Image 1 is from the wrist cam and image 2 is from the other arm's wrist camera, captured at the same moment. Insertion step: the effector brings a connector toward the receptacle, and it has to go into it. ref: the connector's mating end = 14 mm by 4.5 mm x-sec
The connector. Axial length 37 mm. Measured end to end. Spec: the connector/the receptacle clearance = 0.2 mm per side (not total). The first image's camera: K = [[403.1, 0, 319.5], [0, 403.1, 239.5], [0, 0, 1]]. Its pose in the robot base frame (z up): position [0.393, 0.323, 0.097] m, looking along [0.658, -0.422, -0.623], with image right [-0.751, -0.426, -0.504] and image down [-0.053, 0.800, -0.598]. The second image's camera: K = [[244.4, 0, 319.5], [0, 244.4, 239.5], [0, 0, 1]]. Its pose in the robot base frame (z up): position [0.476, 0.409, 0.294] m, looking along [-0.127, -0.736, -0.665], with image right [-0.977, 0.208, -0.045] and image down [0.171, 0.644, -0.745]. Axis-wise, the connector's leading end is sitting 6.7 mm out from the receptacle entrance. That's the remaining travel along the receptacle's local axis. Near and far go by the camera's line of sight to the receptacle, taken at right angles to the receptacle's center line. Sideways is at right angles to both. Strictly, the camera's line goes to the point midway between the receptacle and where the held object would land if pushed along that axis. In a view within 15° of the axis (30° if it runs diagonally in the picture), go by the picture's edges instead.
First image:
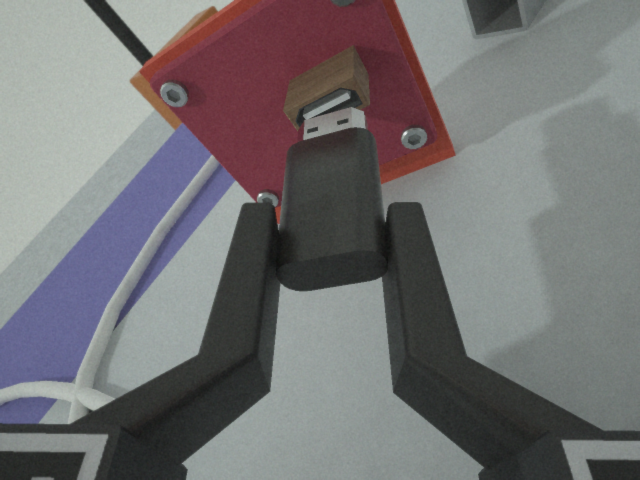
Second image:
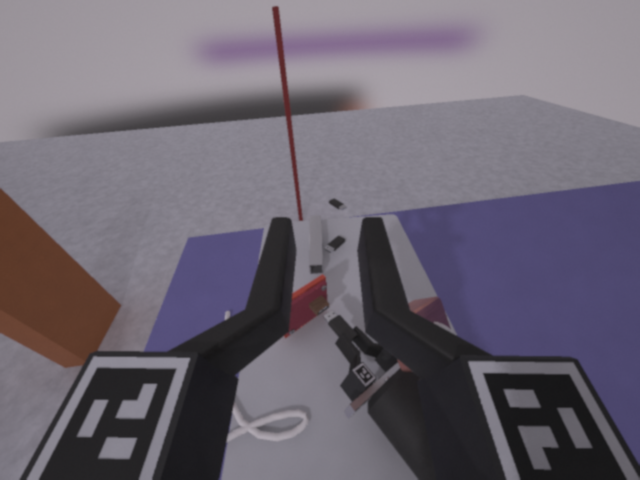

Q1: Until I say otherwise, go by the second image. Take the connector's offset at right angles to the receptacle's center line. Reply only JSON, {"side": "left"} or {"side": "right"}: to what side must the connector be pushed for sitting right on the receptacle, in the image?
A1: {"side": "left"}
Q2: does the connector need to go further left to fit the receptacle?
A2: yes
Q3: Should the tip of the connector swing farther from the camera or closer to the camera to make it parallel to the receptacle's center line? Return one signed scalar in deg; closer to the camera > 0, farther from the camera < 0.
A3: -4
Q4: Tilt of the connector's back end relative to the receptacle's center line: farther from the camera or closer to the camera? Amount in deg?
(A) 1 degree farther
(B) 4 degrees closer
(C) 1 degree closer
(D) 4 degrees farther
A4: D
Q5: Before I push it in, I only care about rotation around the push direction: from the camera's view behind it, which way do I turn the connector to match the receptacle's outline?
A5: Counterclockwise
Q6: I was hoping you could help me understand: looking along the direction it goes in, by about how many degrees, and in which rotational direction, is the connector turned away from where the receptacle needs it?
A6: 12° clockwise
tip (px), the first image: (331, 122)
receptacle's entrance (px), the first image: (325, 108)
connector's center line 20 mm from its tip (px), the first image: (331, 191)
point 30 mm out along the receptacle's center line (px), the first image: (317, 202)
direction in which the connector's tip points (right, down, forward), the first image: [0.02, -0.79, 0.62]
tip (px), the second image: (328, 313)
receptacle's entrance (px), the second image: (323, 309)
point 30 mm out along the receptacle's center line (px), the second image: (341, 329)
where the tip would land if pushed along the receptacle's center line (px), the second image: (324, 309)
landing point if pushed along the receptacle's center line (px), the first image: (332, 105)
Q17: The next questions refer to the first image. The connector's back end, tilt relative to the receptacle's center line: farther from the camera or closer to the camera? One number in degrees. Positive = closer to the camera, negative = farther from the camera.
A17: -4
